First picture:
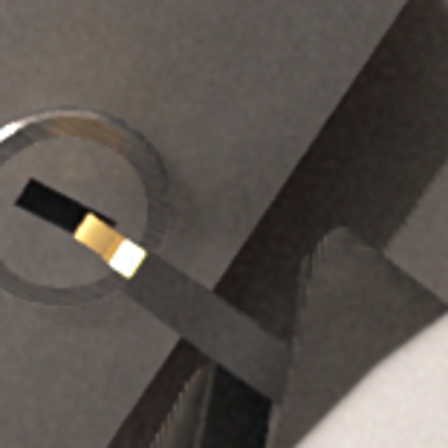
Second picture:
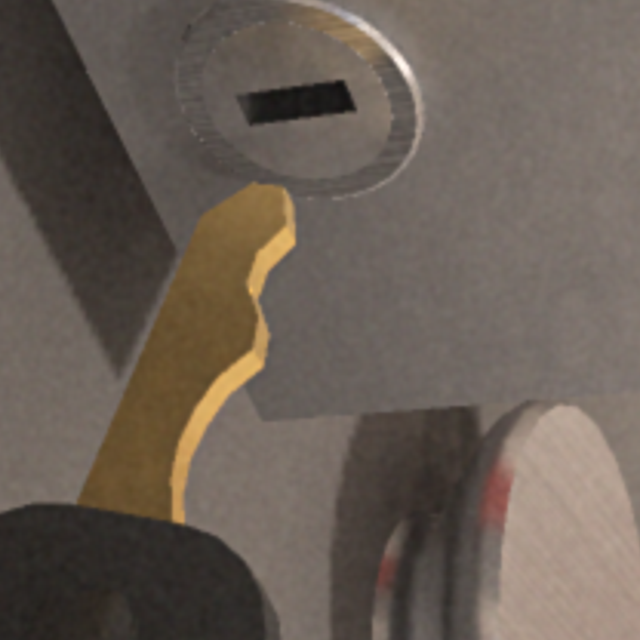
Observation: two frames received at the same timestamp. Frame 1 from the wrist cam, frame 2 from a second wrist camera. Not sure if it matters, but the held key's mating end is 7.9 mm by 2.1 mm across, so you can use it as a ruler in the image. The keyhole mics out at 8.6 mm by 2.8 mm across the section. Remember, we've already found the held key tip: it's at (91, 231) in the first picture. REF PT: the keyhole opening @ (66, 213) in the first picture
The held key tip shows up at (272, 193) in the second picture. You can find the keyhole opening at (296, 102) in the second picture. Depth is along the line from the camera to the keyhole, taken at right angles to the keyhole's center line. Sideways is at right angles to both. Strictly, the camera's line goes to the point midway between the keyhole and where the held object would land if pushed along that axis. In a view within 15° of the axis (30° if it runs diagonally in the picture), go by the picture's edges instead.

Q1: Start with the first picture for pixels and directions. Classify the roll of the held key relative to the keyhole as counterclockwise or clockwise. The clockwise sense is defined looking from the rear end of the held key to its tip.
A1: Clockwise
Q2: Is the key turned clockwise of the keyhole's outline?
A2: Yes.
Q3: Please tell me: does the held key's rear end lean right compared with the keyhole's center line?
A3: Yes
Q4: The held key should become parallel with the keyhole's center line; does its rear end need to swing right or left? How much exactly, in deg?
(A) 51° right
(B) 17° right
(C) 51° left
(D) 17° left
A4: D
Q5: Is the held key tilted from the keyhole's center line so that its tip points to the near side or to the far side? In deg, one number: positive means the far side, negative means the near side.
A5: 3
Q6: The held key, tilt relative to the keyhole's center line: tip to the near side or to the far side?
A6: Far side
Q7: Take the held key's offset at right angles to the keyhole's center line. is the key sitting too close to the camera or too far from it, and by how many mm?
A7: too close to the camera, 1.3 mm
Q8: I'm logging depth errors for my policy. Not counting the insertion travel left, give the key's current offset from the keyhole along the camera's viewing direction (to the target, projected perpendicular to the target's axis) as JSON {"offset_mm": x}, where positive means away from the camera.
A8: {"offset_mm": -1.3}
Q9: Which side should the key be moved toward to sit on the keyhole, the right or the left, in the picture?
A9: left
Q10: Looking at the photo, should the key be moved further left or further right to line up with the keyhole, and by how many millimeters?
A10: Further left, 1.7 mm
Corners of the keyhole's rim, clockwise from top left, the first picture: (30, 176), (118, 222), (100, 248), (13, 204)
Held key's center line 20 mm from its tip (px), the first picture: (196, 306)
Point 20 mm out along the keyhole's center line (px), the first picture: (91, 319)
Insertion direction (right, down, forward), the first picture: [-0.23, -0.42, 0.88]
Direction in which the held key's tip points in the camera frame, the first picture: [-0.49, -0.28, 0.82]
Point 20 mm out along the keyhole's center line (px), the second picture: (209, 296)
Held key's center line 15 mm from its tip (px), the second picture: (193, 386)
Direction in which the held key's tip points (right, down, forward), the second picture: [0.29, -0.75, 0.59]
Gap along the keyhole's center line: 7.4 mm
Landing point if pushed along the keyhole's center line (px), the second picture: (302, 126)
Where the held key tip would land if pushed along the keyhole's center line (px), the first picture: (82, 194)
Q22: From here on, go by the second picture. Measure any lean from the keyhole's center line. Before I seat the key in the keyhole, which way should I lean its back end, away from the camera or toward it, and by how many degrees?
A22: Toward the camera, by 17 degrees.
